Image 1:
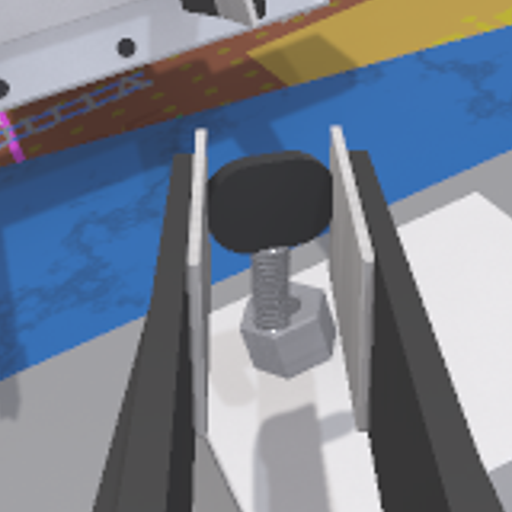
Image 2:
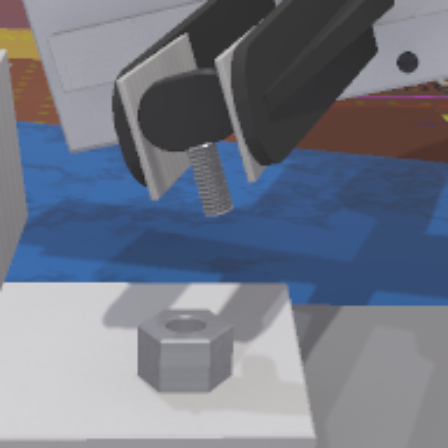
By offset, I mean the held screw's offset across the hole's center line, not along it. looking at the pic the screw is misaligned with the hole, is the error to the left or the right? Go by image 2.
to the right

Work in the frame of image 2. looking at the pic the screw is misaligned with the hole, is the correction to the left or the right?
to the left

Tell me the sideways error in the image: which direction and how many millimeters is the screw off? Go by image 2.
Right, 5 mm

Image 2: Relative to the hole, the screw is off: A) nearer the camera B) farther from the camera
B

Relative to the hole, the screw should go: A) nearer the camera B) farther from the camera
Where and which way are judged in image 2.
A

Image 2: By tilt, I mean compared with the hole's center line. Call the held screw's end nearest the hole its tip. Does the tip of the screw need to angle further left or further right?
Further left
